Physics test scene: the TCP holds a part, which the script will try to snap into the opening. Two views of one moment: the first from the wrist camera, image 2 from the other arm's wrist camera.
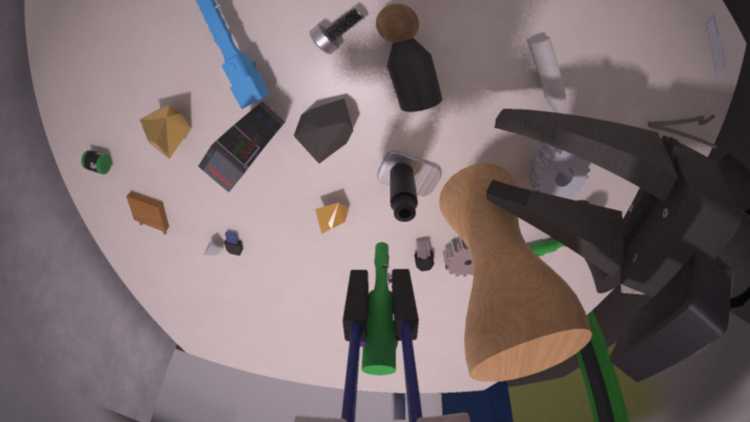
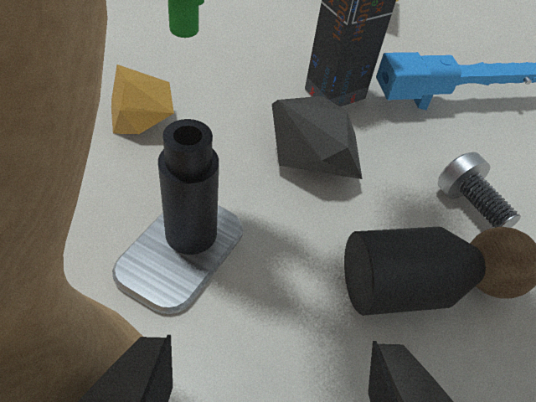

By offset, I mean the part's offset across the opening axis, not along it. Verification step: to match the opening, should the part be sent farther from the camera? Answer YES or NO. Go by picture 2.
NO
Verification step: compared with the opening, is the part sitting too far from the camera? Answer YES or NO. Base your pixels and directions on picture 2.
YES
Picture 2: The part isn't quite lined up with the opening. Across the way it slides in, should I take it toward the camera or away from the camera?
toward
